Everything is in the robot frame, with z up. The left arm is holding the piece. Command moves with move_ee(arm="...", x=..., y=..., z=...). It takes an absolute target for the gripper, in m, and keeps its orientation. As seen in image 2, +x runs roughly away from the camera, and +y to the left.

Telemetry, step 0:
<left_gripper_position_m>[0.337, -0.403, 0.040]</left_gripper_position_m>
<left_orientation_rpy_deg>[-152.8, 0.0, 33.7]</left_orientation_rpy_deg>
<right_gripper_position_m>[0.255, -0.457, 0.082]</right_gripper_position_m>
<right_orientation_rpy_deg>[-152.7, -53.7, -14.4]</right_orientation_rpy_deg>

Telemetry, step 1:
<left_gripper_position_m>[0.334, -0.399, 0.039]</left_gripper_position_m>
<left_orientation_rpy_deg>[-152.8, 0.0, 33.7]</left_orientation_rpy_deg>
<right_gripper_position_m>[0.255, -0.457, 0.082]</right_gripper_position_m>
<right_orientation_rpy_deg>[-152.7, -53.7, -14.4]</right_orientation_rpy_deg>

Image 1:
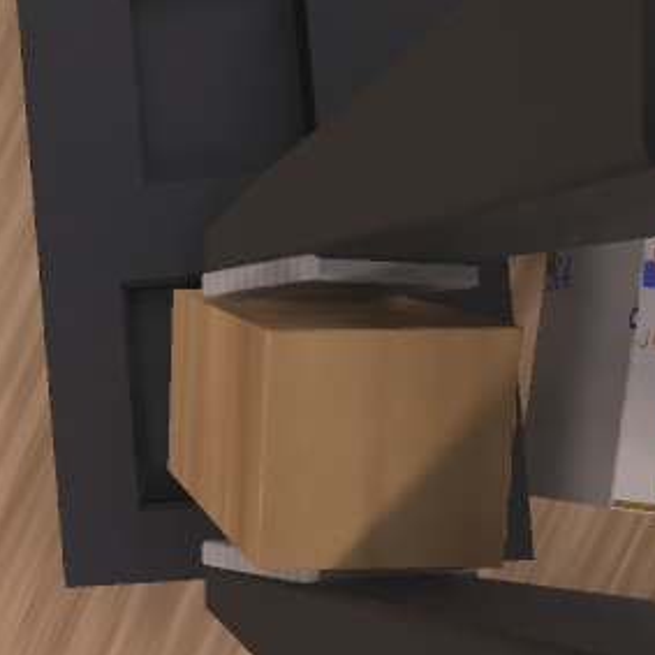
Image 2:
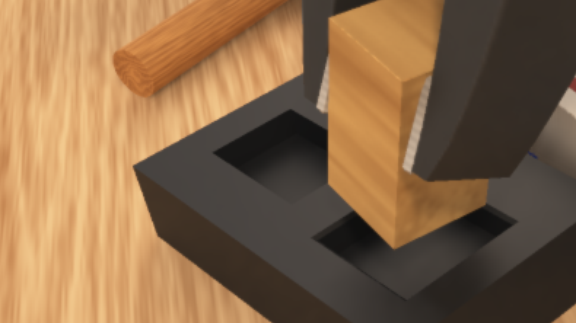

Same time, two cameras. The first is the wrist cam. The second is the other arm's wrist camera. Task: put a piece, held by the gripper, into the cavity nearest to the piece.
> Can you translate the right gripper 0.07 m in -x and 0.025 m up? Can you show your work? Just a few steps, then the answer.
Now at [0.255, -0.457, 0.082]
Move by [-0.070, 0.000, 0.025]
x: 0.255 - 0.070 = 0.185
y: -0.457 + 0.000 = -0.457
z: 0.082 + 0.025 = 0.107
Answer: move_ee(arm="right", x=0.185, y=-0.457, z=0.107)
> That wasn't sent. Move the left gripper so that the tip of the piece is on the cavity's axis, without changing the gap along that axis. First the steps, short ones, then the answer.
Now at [0.334, -0.399, 0.039]
Move by [-0.001, 0.000, 0.000]
x: 0.334 - 0.001 = 0.333
y: -0.399 + 0.000 = -0.399
z: 0.039 + 0.000 = 0.039
Answer: move_ee(arm="left", x=0.333, y=-0.399, z=0.039)
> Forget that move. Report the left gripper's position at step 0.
[0.337, -0.403, 0.040]
